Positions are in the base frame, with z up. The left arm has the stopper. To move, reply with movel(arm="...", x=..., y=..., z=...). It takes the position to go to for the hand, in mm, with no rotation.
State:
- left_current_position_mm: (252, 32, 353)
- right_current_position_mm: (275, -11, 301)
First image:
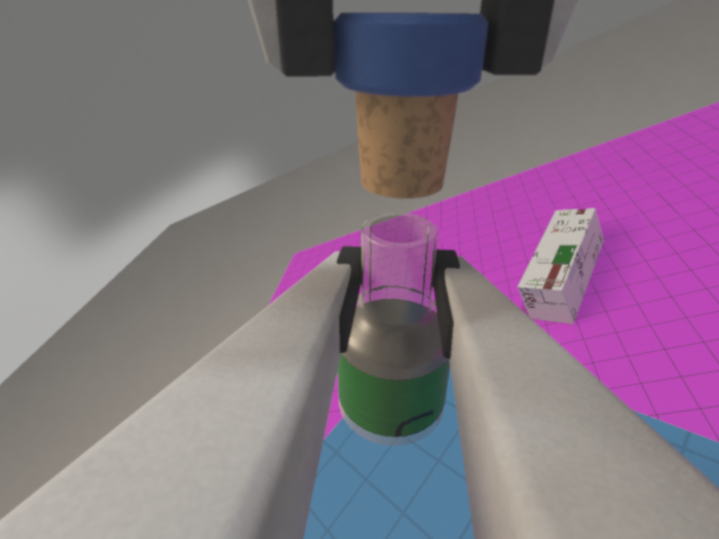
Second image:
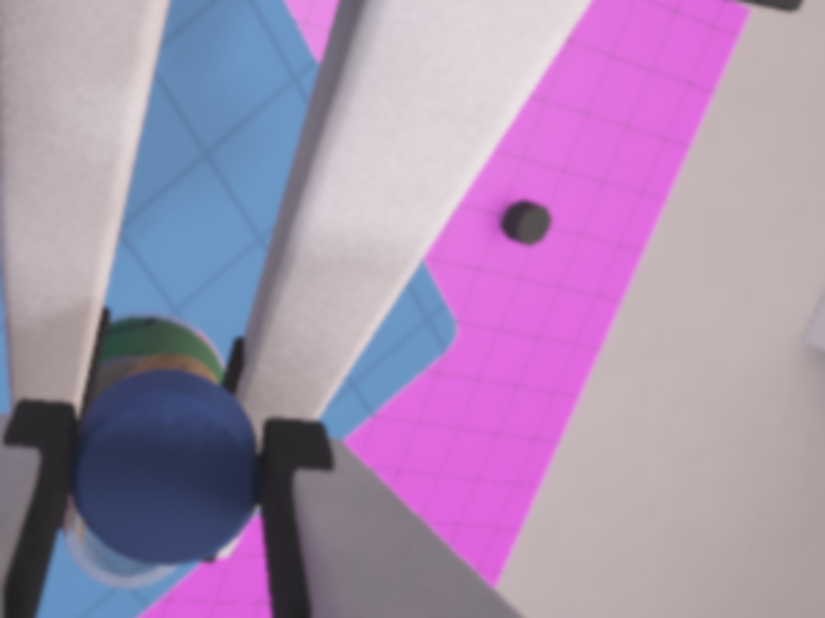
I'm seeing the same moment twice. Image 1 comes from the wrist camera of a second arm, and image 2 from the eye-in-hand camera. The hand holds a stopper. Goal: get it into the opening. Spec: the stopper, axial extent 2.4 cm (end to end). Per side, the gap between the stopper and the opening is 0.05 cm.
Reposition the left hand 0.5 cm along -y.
movel(arm="left", x=252, y=27, z=353)
